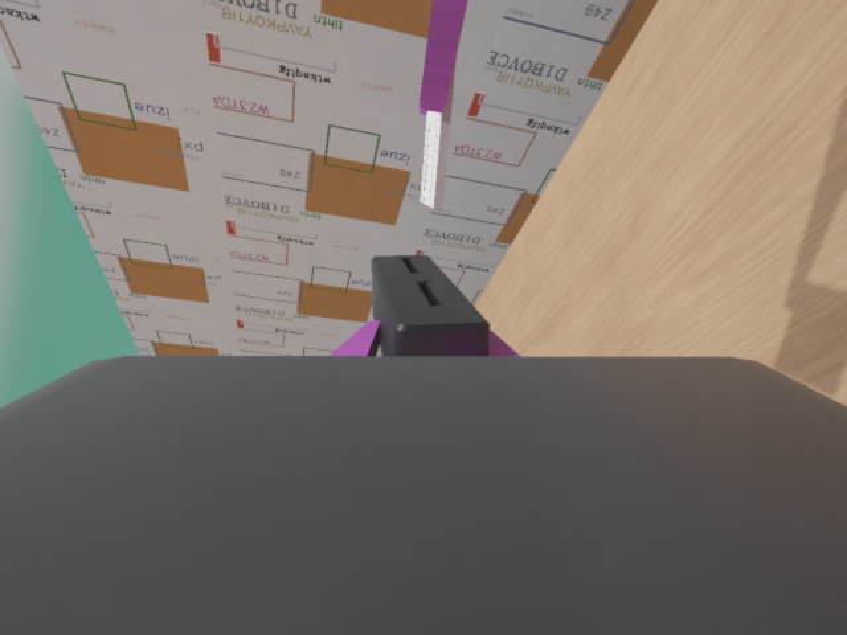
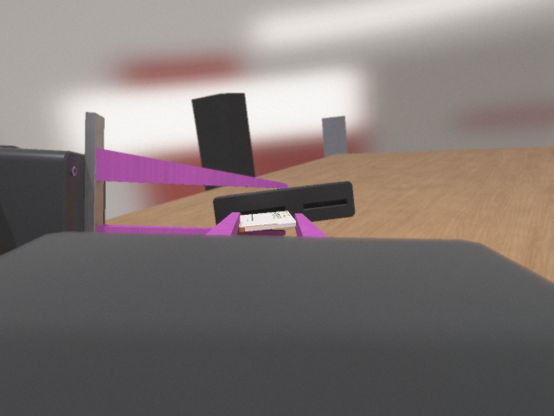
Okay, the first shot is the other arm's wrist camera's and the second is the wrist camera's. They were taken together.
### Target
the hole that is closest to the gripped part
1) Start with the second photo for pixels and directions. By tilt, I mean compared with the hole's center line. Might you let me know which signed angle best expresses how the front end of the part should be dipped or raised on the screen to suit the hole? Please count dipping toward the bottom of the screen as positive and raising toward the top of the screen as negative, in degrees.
+4°
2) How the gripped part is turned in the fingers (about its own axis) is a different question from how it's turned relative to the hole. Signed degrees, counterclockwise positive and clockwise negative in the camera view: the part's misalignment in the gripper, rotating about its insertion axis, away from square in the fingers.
6°
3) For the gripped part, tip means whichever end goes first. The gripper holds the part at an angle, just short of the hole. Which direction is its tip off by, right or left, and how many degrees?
Left, 2 degrees
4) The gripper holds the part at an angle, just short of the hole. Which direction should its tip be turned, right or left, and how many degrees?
Right, 2 degrees
